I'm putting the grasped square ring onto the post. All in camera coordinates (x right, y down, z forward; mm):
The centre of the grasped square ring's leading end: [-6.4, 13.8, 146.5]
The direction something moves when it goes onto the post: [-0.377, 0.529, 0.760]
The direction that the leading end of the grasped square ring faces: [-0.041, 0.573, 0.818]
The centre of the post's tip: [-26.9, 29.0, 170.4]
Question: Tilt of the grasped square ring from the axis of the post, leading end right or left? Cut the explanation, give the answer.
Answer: right
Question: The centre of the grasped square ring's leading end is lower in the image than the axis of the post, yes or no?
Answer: yes
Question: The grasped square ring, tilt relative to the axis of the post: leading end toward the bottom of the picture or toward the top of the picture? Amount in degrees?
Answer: 0°
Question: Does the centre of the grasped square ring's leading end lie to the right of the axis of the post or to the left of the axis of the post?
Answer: right
